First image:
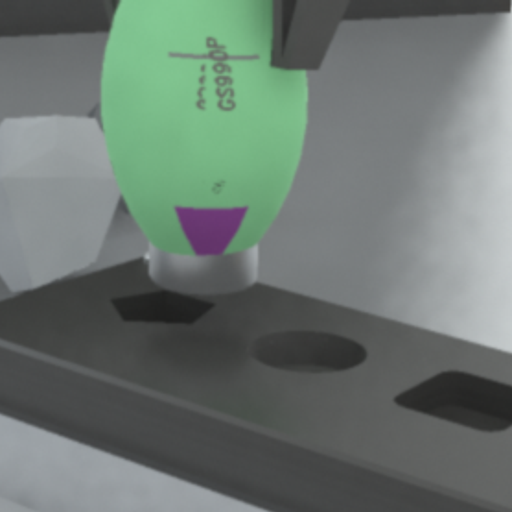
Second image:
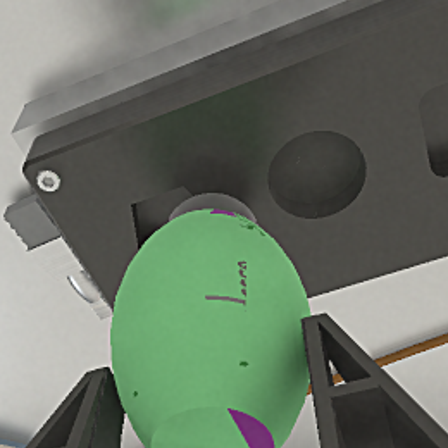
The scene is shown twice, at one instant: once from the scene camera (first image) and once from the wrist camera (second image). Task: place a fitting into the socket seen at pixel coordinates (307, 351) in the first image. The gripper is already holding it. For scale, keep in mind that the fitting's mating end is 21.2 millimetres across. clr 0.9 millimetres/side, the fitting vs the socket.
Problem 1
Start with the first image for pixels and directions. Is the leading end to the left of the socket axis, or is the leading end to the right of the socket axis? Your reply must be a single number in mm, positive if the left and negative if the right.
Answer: 20.8

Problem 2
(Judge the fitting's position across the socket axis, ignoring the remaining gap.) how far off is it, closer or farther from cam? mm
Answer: farther, 16.0 mm

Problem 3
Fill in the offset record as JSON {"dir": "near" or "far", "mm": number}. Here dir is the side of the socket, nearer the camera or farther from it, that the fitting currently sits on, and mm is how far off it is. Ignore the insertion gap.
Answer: {"dir": "far", "mm": 16.0}
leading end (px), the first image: [203, 278]
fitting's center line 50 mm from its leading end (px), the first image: [206, 19]
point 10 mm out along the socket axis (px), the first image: [310, 301]
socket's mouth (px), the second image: [316, 176]
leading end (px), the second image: [212, 231]
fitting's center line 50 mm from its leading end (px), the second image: [212, 391]
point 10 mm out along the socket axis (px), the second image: [322, 199]
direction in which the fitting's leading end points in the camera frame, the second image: [-0.02, -0.65, 0.76]
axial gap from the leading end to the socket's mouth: 8.4 mm
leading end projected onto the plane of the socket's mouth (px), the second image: [211, 211]
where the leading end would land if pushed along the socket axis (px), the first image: [202, 318]

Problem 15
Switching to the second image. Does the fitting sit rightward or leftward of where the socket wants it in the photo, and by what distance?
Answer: Leftward, 25.7 mm

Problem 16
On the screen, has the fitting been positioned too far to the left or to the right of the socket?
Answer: It has been positioned too far to the left.
